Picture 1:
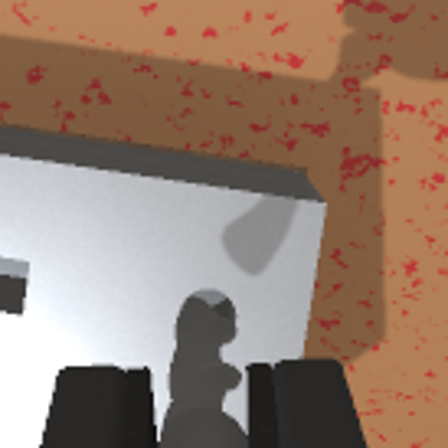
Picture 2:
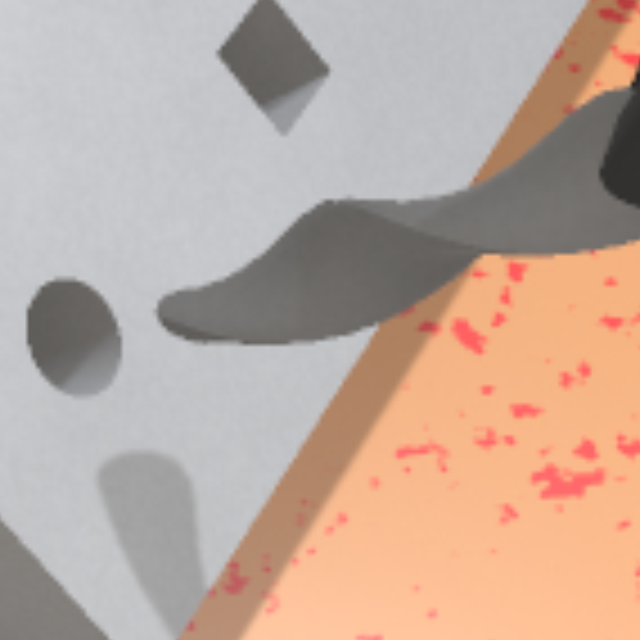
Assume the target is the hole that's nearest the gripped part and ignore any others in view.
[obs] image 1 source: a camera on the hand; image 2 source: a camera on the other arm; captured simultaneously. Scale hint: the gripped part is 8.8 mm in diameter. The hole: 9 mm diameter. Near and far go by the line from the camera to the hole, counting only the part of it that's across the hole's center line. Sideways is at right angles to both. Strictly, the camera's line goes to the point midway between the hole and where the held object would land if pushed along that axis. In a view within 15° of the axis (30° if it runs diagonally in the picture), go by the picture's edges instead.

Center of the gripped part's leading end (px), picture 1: x=206, y=320
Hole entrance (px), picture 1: x=207, y=316
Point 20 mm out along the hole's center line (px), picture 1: x=208, y=355
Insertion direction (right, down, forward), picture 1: [0.05, -0.07, 1.00]
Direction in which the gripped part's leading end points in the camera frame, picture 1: [0.06, -0.04, 1.00]
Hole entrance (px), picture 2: x=74, y=337
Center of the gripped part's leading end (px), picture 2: x=201, y=316
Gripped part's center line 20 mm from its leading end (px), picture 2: x=423, y=237
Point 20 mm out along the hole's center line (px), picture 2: x=263, y=260
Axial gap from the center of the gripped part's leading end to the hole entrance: 11 mm
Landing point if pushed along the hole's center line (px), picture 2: x=99, y=356
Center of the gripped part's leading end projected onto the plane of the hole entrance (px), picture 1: x=206, y=300
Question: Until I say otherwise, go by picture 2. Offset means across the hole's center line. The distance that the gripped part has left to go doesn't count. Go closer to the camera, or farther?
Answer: Closer.
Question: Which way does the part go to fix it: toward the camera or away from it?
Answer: Toward the camera, 2 mm.
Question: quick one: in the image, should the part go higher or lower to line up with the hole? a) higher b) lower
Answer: a
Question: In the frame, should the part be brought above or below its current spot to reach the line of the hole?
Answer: Above
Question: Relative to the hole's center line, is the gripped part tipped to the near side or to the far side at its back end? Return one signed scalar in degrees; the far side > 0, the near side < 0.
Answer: 1.6
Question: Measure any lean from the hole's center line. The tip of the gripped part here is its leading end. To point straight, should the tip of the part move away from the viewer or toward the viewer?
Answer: away
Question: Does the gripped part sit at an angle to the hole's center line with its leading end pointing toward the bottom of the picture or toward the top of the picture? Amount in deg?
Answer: 1.3 degrees up
